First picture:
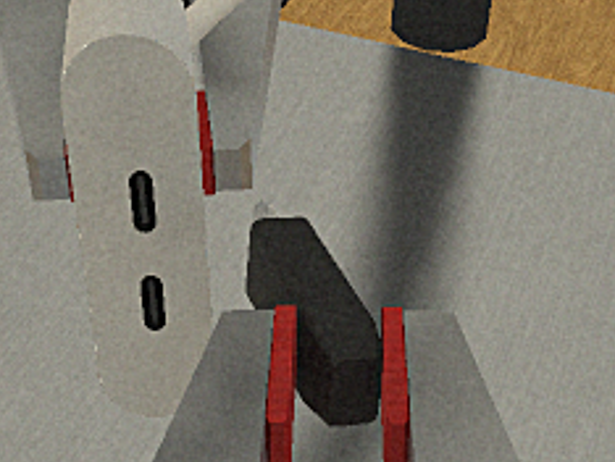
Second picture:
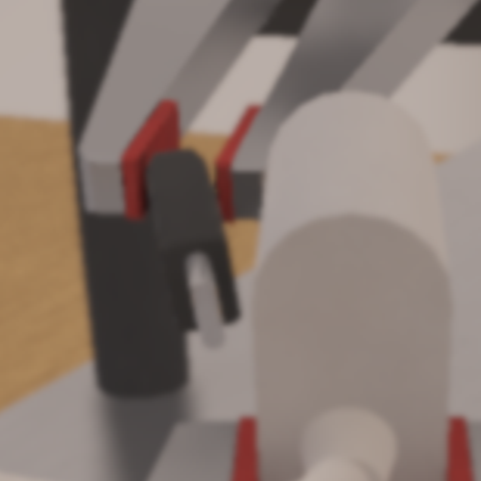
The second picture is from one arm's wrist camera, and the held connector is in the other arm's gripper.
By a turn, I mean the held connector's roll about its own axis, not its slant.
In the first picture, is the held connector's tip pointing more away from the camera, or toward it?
Away
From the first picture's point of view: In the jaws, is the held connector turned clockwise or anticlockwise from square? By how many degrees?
Clockwise, 7°
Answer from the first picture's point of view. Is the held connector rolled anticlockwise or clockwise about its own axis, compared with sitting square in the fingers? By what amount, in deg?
Clockwise, 7°
